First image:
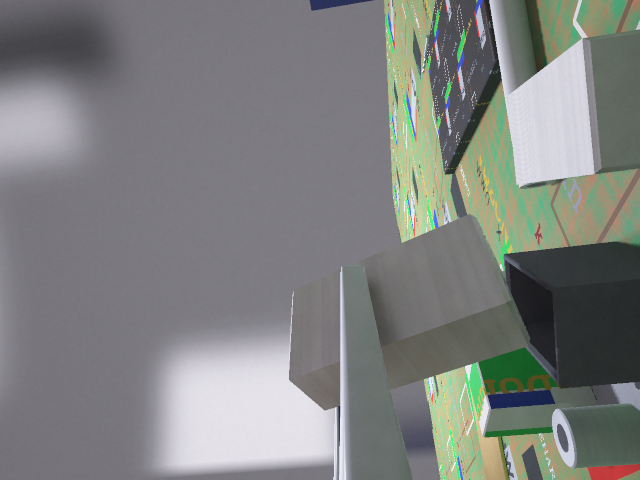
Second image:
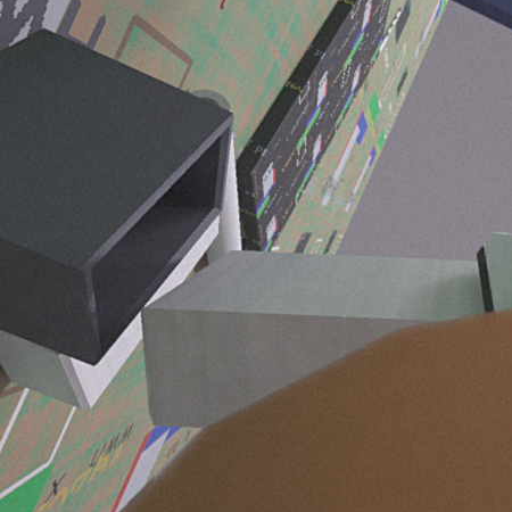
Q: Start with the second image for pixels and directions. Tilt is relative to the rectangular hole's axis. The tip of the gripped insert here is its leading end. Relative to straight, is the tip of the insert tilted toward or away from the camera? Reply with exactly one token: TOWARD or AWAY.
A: AWAY
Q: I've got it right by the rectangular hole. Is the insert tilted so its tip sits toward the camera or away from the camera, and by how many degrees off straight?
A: Tip away from the camera, 11°
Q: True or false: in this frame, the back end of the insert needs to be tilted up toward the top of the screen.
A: False
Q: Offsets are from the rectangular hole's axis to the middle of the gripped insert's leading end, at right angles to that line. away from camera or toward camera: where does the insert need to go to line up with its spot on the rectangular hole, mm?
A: toward camera, 8 mm
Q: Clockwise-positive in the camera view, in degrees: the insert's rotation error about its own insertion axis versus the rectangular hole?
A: 31°
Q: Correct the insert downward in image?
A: No
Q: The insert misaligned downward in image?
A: Yes
